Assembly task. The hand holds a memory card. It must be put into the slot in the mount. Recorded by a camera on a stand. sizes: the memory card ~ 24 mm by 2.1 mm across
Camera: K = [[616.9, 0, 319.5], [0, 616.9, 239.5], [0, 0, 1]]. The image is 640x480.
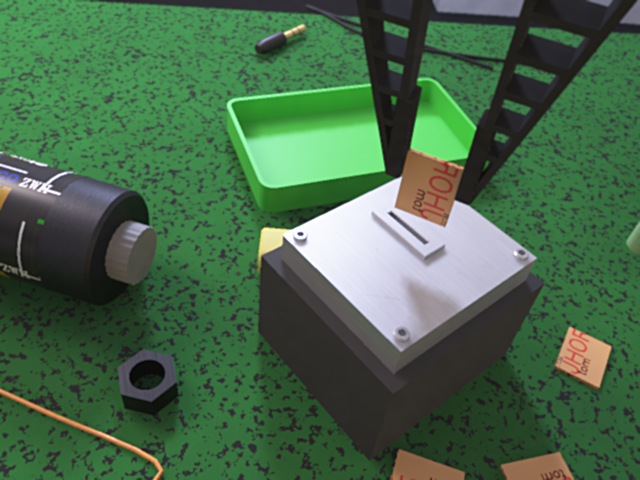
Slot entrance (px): [408, 227]
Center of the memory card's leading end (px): [420, 216]
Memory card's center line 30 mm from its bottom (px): [435, 162]
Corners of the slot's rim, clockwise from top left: [387, 213], [392, 210], [429, 241], [425, 244]
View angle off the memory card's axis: 49°
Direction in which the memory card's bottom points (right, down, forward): [-0.10, 0.70, 0.71]
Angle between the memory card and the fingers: 11°

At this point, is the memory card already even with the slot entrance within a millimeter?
No
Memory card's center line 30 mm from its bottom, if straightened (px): [435, 162]
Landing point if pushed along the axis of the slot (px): [413, 239]

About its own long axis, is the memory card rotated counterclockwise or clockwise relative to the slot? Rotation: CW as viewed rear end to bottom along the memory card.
Counterclockwise

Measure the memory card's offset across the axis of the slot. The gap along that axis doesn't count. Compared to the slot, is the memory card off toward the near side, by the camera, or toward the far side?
Toward the near side, 7.0 mm.

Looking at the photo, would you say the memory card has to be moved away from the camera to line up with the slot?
Yes

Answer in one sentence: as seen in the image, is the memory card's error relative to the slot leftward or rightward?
Its error is rightward.

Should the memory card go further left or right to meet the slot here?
left
